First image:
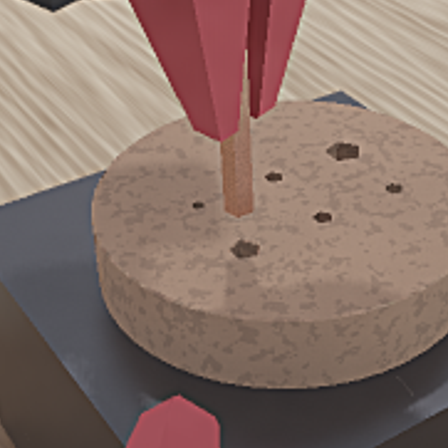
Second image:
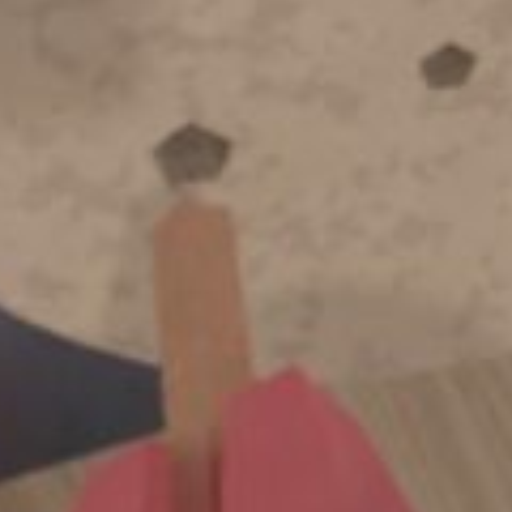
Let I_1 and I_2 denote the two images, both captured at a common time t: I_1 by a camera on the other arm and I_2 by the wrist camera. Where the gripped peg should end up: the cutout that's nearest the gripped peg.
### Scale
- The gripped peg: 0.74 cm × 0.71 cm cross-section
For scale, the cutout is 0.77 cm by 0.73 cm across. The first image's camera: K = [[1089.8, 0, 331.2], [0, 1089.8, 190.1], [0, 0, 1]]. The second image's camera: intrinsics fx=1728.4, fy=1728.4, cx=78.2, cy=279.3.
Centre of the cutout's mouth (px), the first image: (245, 248)
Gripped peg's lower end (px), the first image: (239, 208)
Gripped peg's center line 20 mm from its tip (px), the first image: (236, 141)
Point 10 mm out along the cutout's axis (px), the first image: (244, 217)
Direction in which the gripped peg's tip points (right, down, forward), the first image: [0.00, 0.83, 0.56]
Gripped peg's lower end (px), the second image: (194, 229)
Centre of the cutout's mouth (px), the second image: (192, 159)
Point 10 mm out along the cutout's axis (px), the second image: (202, 229)
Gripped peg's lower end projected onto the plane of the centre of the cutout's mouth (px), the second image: (183, 147)
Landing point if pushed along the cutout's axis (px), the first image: (241, 245)
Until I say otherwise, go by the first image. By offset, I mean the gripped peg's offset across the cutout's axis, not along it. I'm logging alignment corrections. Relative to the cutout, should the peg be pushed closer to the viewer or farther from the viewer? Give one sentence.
It should be pushed closer to the viewer.
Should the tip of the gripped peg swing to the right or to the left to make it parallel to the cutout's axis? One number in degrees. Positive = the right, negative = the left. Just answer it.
-1
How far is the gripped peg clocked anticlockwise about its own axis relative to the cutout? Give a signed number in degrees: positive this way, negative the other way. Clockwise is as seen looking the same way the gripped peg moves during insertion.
16
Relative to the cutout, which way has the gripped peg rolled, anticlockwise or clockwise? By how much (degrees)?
Anticlockwise, 16°
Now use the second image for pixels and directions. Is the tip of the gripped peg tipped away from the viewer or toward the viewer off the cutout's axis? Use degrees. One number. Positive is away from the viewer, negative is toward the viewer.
0
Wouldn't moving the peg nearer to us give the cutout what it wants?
No
